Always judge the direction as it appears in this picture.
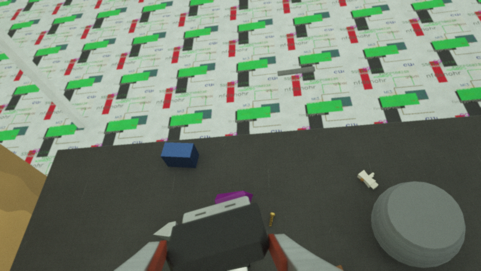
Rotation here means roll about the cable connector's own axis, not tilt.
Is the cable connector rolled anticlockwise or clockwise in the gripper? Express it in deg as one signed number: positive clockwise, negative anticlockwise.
-15
